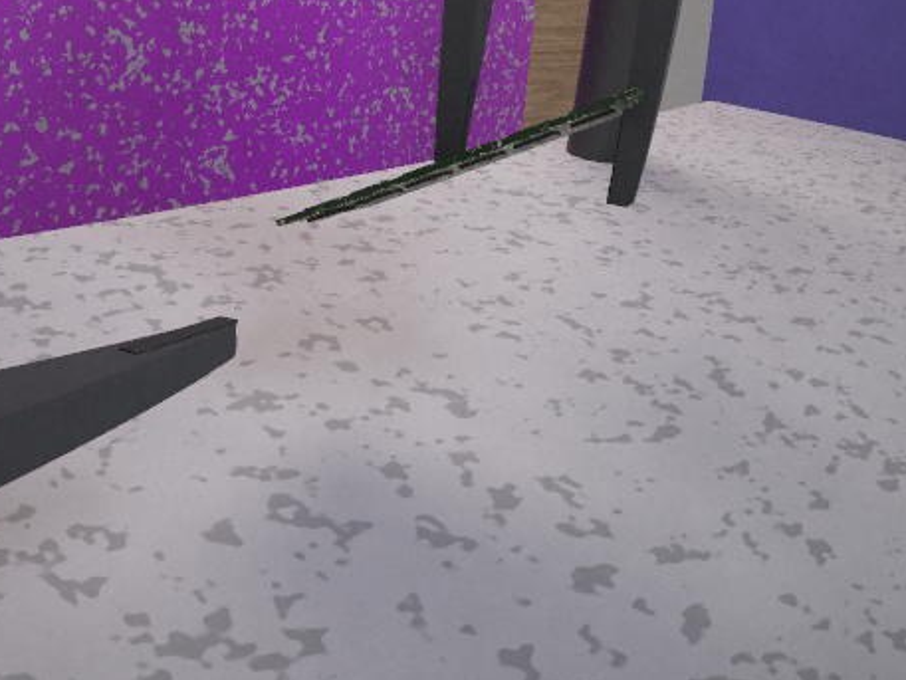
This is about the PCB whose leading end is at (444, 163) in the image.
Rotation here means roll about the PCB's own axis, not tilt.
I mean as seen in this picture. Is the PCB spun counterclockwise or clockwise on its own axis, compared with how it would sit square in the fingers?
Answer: counterclockwise
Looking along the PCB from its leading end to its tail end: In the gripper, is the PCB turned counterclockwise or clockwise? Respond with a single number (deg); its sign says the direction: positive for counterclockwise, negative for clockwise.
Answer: +30
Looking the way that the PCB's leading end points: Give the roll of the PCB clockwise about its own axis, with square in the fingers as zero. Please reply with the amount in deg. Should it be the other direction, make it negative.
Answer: +30
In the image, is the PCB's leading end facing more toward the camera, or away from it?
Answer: toward
